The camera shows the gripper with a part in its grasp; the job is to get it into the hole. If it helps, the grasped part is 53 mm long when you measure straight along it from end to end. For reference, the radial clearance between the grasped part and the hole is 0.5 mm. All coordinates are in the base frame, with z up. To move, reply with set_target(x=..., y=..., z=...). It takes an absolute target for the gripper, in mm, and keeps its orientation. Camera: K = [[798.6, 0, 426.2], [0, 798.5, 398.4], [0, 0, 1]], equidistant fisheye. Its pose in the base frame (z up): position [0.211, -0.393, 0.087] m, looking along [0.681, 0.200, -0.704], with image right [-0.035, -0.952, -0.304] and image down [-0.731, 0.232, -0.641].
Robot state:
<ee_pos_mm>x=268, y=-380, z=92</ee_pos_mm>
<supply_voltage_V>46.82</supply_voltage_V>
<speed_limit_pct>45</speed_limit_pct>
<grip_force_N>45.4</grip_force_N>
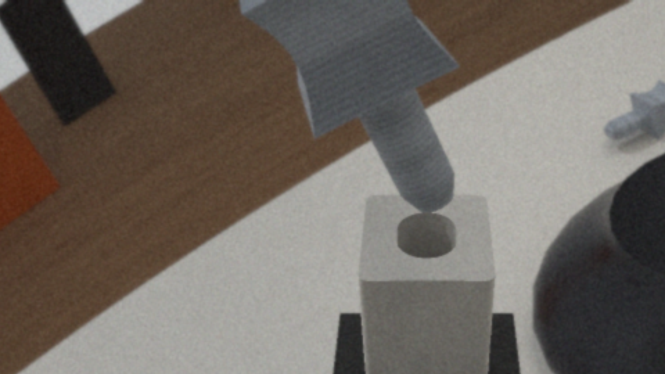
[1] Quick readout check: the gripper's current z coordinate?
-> 92 mm
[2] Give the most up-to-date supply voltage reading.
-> 46.82 V
